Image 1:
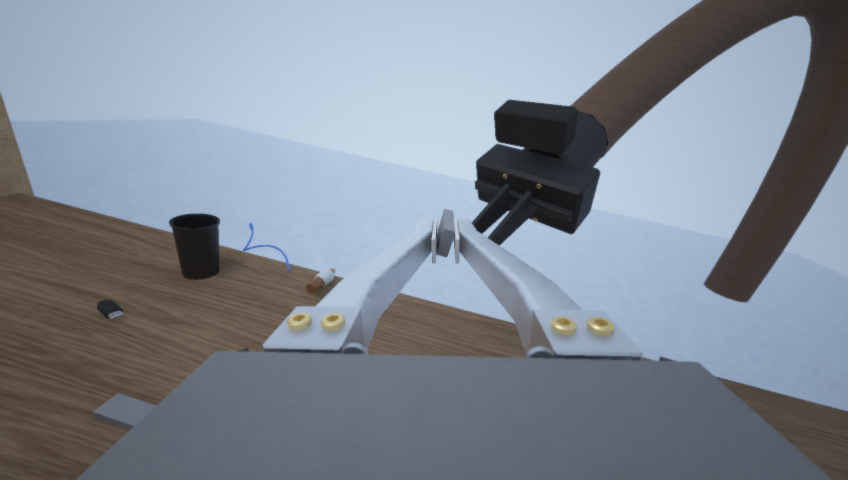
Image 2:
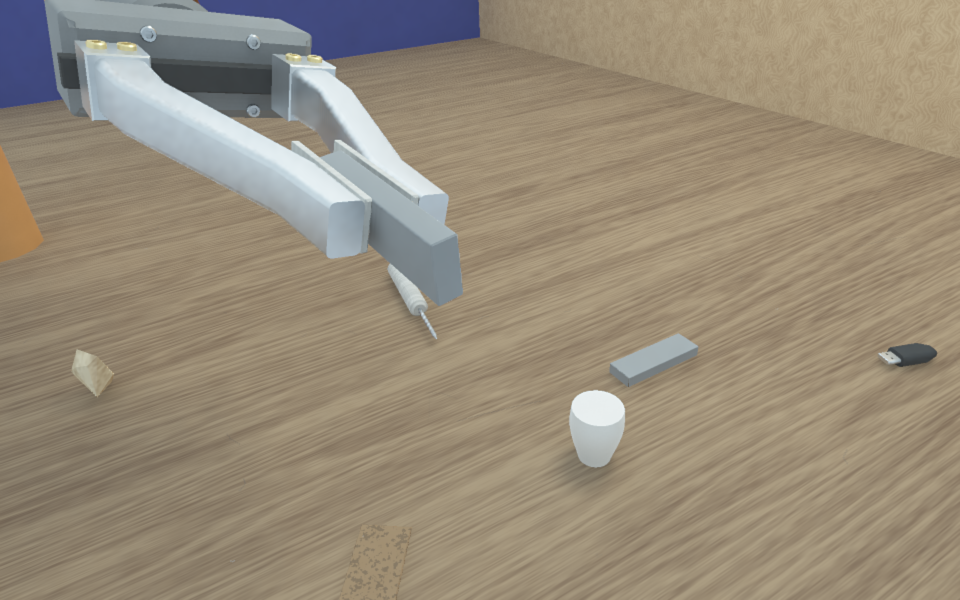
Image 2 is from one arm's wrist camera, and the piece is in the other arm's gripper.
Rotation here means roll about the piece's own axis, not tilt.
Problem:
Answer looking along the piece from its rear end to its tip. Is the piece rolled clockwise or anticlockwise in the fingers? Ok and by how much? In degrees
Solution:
Clockwise, 17 deg
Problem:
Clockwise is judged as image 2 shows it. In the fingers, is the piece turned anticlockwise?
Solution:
Yes
